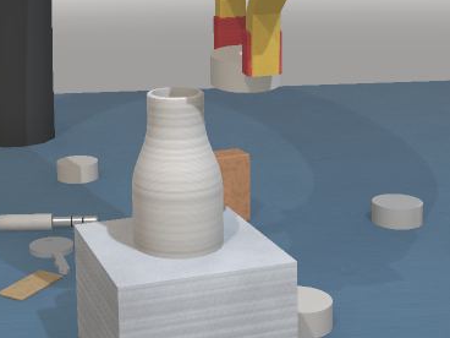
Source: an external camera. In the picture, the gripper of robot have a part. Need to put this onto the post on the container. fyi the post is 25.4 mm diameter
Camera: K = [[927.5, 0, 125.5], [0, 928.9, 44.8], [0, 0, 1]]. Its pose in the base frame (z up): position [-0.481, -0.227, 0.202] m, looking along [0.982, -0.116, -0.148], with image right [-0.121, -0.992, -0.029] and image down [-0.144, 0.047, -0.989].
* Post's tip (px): [175, 92]
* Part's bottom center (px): [245, 82]
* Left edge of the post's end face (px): [147, 92]
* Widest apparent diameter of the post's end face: 55 px
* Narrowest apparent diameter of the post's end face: 11 px
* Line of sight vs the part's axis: 73°
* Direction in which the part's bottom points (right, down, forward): [0.04, 0.97, 0.25]
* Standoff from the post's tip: 1.8 mm
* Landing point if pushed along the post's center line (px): [245, 86]
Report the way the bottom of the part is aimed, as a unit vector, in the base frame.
[0.10, -0.02, -0.99]
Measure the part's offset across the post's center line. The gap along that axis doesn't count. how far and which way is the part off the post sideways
31.5 mm right
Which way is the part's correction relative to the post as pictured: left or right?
Left
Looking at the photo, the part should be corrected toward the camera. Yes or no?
Yes
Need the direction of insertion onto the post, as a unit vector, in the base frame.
[0.00, 0.00, -1.00]
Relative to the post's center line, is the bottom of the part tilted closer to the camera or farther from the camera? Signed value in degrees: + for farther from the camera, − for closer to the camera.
6
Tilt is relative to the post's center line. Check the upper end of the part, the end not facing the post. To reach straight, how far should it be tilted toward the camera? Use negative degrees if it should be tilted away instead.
-6°
